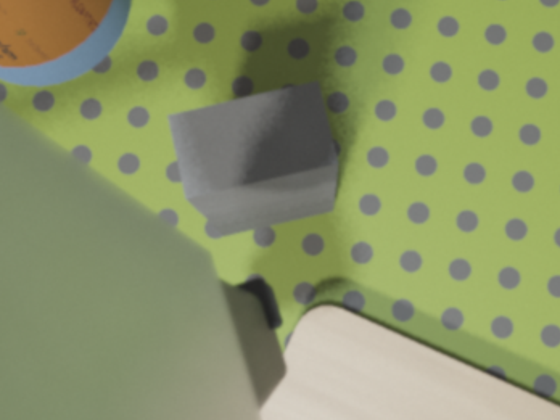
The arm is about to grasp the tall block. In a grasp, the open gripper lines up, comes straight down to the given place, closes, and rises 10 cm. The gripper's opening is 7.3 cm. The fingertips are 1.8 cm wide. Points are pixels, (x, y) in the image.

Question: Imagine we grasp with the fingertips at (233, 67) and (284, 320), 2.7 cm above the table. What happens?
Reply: It's held firmly, and lifts cleanly.
